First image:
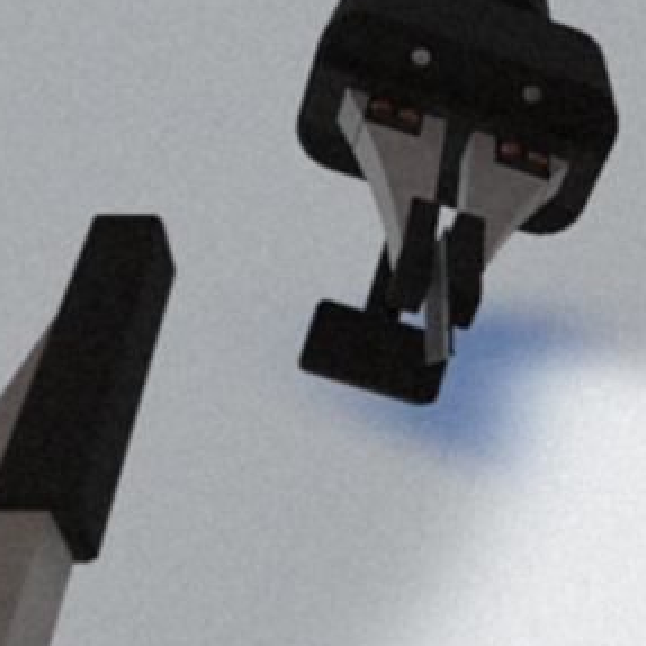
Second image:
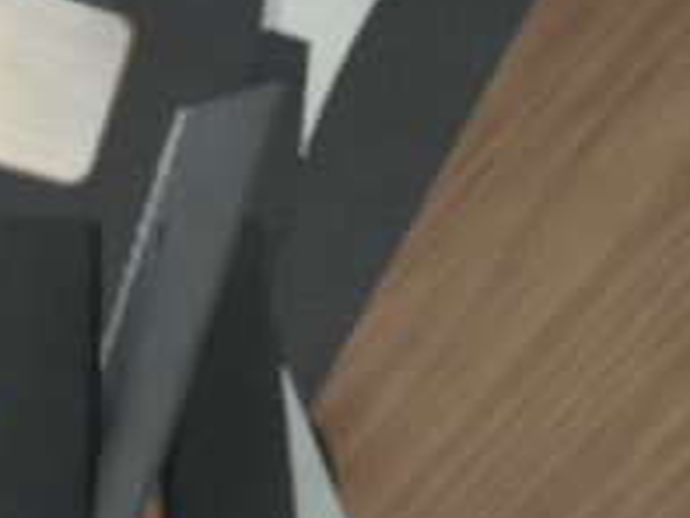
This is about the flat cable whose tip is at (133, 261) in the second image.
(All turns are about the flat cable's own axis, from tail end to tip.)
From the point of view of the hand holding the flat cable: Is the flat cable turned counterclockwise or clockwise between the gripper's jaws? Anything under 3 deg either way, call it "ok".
clockwise

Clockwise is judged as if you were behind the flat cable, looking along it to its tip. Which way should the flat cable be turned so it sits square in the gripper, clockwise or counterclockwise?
counterclockwise
